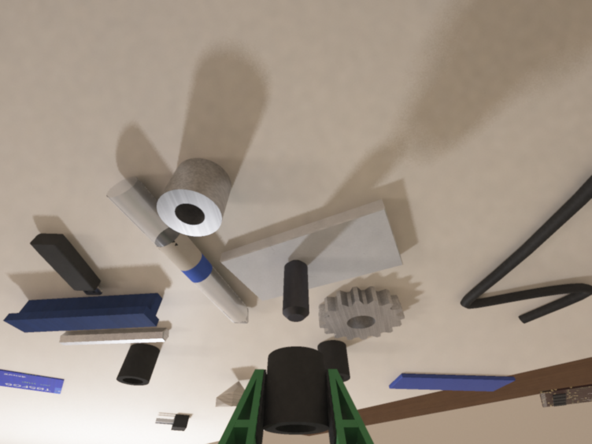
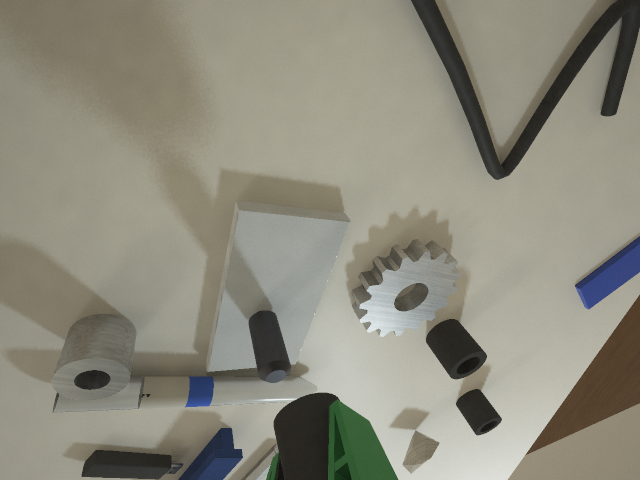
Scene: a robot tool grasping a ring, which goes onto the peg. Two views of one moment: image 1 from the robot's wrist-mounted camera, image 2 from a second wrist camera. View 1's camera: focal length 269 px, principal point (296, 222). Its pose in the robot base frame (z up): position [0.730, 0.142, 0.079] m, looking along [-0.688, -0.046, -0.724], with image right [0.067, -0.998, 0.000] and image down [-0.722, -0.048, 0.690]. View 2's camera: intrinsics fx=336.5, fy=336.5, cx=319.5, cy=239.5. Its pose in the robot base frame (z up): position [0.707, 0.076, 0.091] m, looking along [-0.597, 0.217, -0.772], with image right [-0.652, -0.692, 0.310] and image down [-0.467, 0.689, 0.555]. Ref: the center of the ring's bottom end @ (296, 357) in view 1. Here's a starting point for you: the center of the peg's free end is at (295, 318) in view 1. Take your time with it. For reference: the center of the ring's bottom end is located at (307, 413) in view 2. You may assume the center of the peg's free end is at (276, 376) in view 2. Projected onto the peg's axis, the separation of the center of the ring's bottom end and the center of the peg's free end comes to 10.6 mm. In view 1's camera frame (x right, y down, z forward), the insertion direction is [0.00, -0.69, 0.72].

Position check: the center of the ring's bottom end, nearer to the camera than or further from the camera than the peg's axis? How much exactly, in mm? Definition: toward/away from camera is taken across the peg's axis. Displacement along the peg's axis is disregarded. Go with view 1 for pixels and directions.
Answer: further, 9.0 mm
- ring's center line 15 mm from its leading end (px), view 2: (323, 468)
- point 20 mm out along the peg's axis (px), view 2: (292, 443)
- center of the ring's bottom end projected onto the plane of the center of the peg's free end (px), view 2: (298, 381)
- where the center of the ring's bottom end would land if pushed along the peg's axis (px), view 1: (296, 328)
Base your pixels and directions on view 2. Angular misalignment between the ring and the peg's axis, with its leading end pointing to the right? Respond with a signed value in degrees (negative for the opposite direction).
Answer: 0
